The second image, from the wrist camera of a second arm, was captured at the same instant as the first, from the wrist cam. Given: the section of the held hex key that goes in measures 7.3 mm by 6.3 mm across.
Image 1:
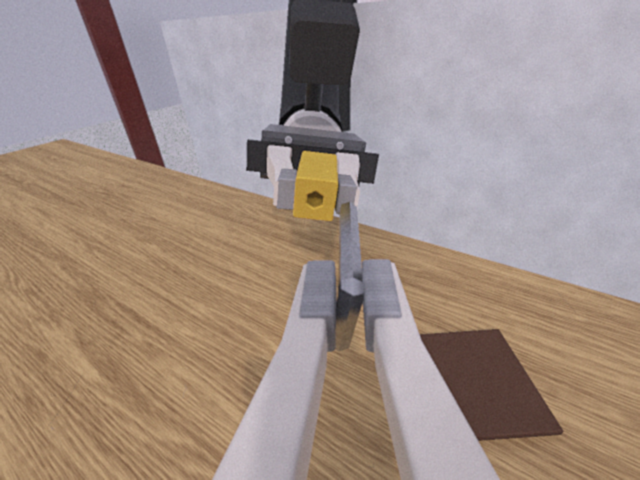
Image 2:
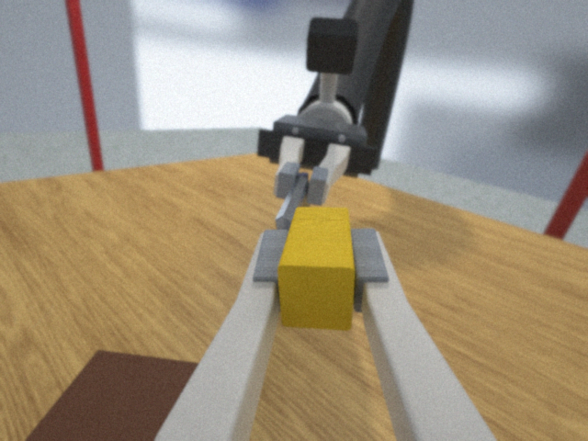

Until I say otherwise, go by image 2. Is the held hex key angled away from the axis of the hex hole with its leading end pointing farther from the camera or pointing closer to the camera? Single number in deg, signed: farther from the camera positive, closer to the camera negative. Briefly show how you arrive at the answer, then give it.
Leading end at (283, 225)
50 mm back along its center line: (301, 181)
If it were straight, that would be at (299, 182)
The difference has a component of 0.7 px closer to the camera
At about 1.88 px/mm, that's 0.7 / 1.88 = 0.4 mm
Its rear end leans asin(0.4 / 50) = 0° that way
Answer: 0
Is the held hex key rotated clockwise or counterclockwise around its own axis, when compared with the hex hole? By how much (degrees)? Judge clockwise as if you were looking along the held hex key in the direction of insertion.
Clockwise, 2°
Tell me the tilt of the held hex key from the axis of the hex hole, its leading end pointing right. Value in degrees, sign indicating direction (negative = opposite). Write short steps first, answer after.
Leading end at (283, 225)
50 mm back along its center line: (301, 181)
If it were straight, that would be at (299, 182)
The difference has a component of 2.7 px right
At about 1.96 px/mm, that's 2.7 / 1.96 = 1.4 mm
Its rear end leans asin(1.4 / 50) = 2° that way, so its leading end points left
Answer: -2
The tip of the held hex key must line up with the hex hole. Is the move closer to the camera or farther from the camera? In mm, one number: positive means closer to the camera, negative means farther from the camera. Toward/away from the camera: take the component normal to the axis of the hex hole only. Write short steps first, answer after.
Image 2: leading end at (283, 225), hex hole at (321, 232)
Image 1: leading end at (348, 209), hex hole at (314, 200)
Let g be the gap along the axis, d the offset away from image 2's camera, and s the offset to the right in image 2
s ≈ -13.4 mm
In image 2 it looks 1.3 mm out along the axis: 0.46 g - 0.88 d - 0.13 s = 1.3
In image 1 it looks 2.0 mm out along the axis: 0.43 g + 0.88 d + 0.2 s = 2.0
Solving: g = 4.8 mm, d = 3.0 mm
Answer: +3.0
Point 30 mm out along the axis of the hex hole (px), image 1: (310, 238)
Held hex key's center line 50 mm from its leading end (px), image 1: (350, 291)
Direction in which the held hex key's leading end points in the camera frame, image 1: [0.06, -0.53, 0.84]
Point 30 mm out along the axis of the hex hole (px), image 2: (324, 199)
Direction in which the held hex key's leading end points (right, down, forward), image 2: [-0.15, 0.43, -0.89]
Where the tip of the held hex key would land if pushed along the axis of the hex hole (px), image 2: (281, 231)
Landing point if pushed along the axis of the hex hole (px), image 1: (347, 203)
